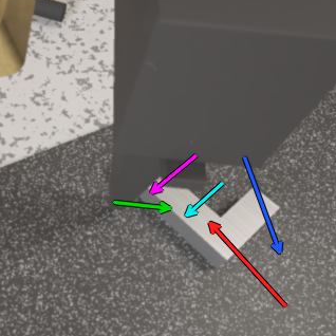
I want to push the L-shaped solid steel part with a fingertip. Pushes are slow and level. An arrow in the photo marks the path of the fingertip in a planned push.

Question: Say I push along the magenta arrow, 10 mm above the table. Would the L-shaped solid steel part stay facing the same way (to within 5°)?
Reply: No
